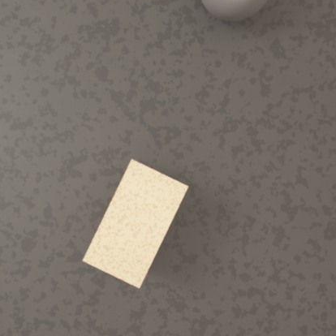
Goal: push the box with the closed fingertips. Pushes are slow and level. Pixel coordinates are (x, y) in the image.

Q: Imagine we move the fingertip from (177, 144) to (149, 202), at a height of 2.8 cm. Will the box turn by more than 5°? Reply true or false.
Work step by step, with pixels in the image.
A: In the image, it goes mostly down.
The center of mass is at (137, 220).
The push's line passes through the center of mass.
Pushing down, through the center of mass, slides it with almost no turn.
Answer: false
